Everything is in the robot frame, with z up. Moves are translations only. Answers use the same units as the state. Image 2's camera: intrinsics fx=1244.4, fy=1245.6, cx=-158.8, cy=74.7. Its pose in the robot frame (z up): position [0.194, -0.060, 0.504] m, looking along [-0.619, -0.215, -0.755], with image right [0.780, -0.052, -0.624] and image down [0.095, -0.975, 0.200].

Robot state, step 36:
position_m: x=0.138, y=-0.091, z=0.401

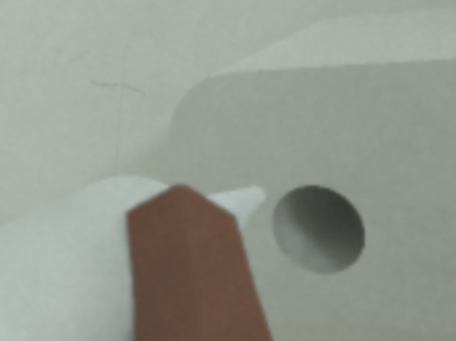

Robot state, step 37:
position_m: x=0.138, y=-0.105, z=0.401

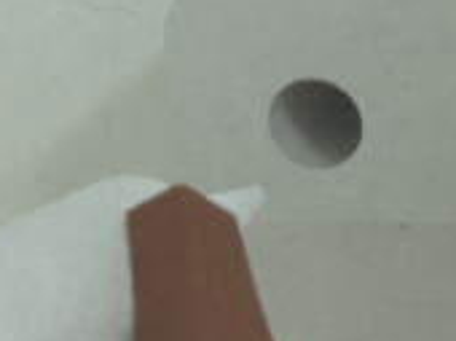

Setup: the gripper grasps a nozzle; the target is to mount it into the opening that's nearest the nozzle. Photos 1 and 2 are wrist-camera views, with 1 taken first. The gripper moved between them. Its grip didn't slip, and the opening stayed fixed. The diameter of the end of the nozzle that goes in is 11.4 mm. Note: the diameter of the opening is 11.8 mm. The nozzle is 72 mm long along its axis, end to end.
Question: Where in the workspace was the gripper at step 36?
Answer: x=0.138, y=-0.091, z=0.401
